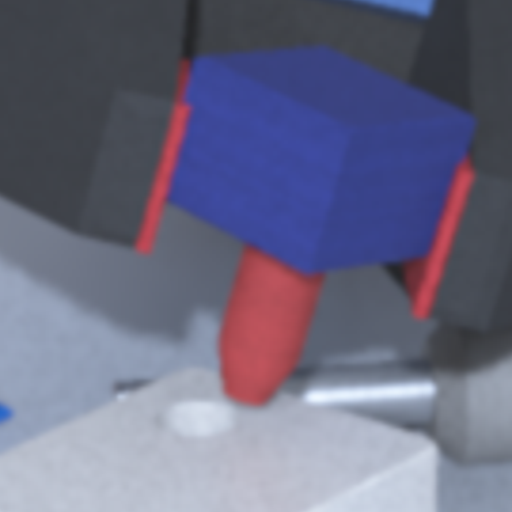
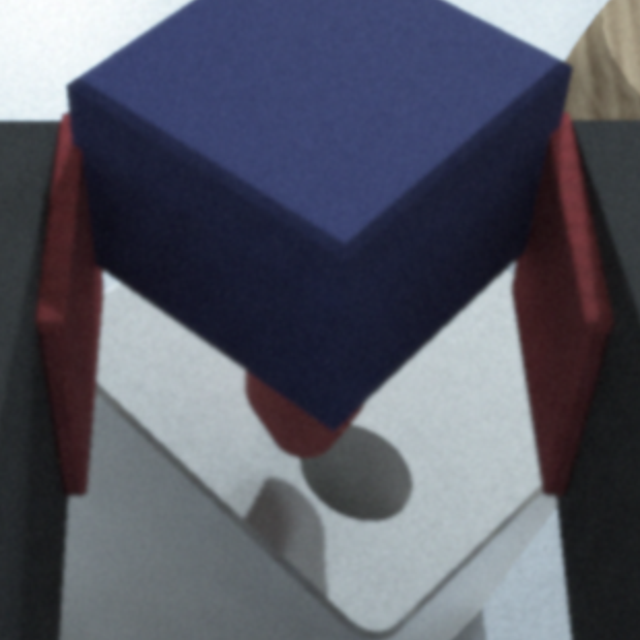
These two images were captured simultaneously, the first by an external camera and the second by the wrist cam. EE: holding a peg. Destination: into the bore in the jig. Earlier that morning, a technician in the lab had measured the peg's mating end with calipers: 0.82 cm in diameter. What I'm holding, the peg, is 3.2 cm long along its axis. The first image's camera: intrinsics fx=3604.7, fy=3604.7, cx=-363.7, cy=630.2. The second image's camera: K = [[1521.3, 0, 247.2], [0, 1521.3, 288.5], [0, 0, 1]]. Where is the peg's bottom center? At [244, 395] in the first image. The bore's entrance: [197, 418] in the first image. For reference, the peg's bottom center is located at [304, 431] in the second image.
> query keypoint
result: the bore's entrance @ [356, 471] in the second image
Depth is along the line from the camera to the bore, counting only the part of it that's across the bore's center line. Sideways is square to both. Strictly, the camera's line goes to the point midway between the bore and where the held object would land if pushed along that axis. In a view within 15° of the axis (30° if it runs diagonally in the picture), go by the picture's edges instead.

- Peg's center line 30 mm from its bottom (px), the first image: [331, 104]
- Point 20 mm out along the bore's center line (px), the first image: [191, 226]
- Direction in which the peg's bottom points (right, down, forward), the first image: [-0.20, 0.88, 0.44]
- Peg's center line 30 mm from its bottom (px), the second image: [319, 95]
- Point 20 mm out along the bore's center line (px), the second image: [467, 278]
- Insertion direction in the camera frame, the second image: [-0.29, 0.67, 0.69]
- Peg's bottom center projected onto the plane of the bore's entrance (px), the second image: [292, 453]
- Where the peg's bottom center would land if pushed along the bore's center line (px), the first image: [245, 419]
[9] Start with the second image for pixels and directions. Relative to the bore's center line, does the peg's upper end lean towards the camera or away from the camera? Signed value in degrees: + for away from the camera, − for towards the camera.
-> -9
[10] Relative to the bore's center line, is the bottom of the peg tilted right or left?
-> Right
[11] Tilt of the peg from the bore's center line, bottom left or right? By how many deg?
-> Right, 14°
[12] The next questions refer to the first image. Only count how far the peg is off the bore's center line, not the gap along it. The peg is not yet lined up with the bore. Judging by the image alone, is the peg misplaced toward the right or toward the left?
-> Toward the right
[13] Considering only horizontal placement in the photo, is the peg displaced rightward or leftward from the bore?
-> It's displaced rightward.
